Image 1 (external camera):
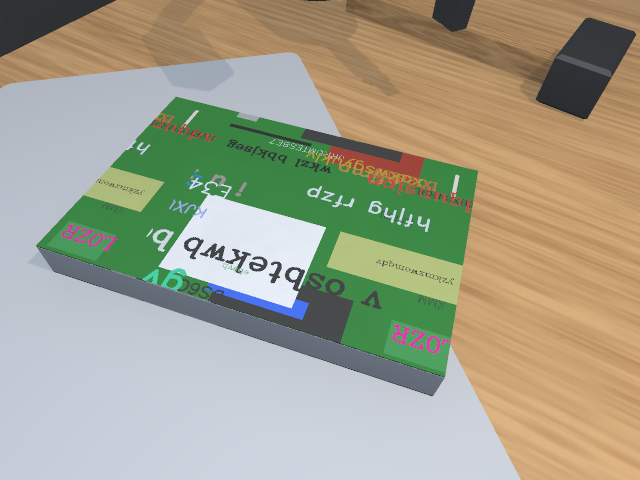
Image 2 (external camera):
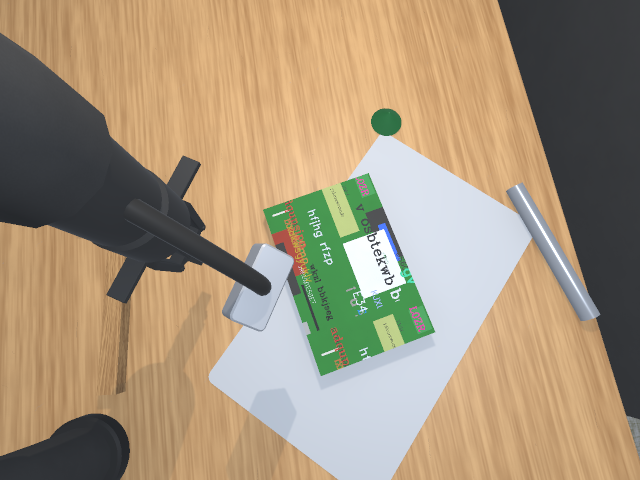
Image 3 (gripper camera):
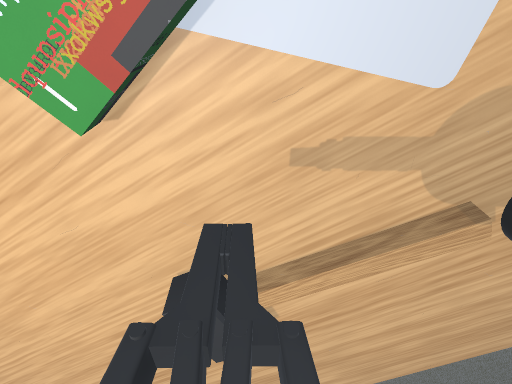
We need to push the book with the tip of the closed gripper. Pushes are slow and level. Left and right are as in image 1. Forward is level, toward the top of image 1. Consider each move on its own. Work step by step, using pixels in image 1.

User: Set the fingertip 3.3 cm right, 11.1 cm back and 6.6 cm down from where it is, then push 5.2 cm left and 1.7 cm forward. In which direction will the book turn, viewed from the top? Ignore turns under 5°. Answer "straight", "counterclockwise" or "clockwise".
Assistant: Center of mass: [279, 218]
Path: [505, 215] to [419, 193]
Looking along the push, its line passes 5.4 cm right of the center of mass.
Pushing on the right turns it counterclockwise.
Answer: counterclockwise

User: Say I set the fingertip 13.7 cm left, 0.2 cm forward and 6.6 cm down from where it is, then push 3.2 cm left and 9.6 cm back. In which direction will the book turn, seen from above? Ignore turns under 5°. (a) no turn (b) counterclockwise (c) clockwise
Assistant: Center of mass: [279, 218]
Path: [248, 99] to [183, 185]
Looking along the push, its line passes 6.8 cm right of the center of mass.
Pushing on the right turns it counterclockwise.
Answer: b
